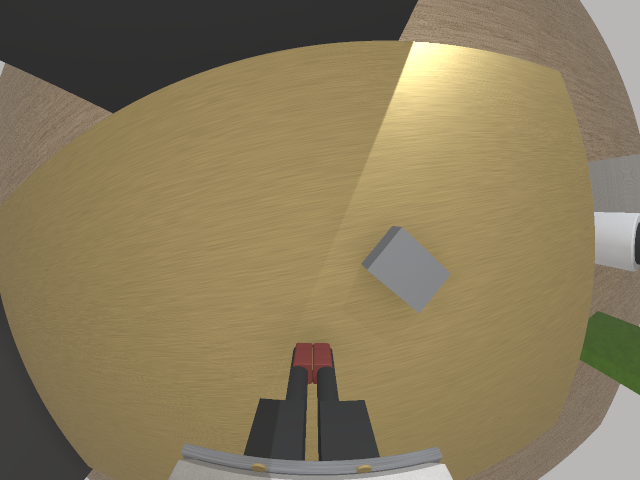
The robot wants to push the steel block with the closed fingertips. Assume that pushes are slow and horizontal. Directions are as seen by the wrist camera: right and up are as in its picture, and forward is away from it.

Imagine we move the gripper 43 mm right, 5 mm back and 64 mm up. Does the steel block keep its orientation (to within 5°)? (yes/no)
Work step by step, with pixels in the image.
The push goes from [312, 352] to [380, 259].
In the image, it goes mostly up.
The center of mass is at [406, 269].
The push's line passes left of the center of mass.
Pushing up, left of the center of mass, turns it clockwise.
Answer: no

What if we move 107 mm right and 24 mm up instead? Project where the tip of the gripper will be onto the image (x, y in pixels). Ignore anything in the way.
[460, 311]

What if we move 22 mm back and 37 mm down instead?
[312, 414]
